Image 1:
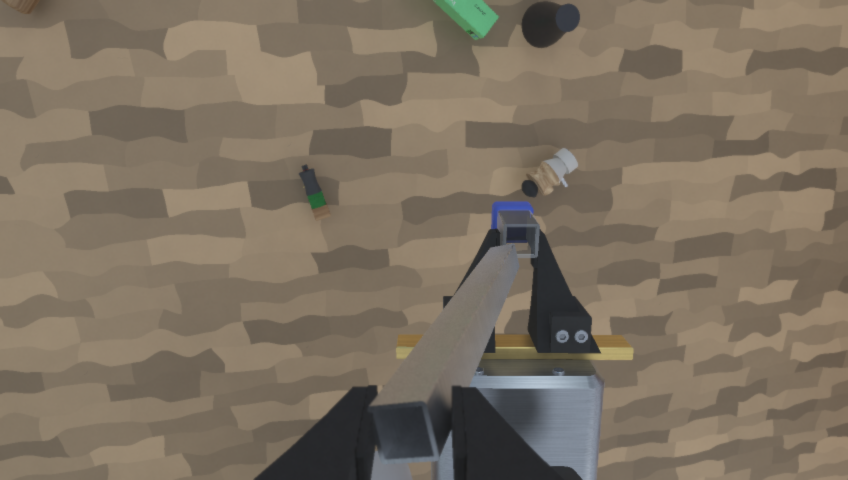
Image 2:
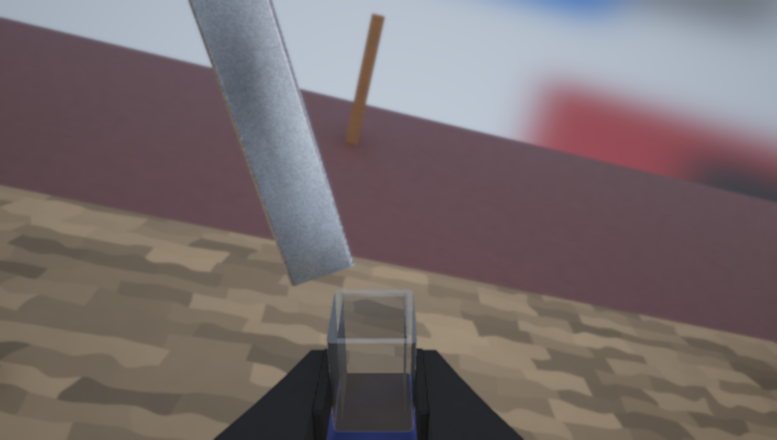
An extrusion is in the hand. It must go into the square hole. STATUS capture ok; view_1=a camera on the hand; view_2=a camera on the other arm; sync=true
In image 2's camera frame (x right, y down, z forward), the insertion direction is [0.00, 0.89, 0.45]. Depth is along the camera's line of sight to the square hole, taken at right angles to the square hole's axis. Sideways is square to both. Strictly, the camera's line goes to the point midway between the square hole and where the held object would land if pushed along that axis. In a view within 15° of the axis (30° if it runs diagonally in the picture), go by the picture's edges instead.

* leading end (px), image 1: (504, 257)
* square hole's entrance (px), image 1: (520, 240)
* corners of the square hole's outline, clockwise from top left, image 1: (507, 227), (535, 227), (534, 254), (506, 254)
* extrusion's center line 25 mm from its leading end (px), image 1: (495, 272)
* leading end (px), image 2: (320, 264)
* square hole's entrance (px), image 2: (372, 314)
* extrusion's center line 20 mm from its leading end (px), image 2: (279, 144)
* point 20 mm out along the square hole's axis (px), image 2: (370, 213)
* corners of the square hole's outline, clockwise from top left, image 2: (342, 294), (404, 294), (406, 336), (336, 336)
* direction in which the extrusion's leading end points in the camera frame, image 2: [0.25, 0.92, 0.30]
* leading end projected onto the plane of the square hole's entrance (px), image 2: (324, 324)
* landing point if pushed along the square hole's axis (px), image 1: (500, 247)
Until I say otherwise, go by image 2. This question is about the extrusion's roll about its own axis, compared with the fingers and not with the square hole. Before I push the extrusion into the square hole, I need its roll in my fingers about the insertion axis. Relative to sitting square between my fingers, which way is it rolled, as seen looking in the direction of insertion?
Counterclockwise
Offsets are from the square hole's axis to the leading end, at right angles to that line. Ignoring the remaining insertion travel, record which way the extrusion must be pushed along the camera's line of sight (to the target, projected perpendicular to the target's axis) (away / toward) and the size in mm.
Away, 1.9 mm
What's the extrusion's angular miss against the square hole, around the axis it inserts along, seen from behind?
14.6 degrees counterclockwise
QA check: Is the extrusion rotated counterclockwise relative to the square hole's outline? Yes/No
Yes
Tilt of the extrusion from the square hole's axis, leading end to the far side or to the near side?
near side
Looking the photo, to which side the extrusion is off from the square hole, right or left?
Left
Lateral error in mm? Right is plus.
-8.4 mm
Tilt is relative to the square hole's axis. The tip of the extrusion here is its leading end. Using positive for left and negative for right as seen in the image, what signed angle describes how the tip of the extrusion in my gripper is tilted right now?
-13.6°
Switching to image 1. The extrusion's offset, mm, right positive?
-8.6 mm
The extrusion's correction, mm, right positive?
8.6 mm
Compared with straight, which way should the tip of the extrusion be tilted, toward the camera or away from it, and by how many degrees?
Toward the camera, 13.8°
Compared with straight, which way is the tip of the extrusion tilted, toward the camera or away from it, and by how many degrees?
Away from the camera, 13.8°
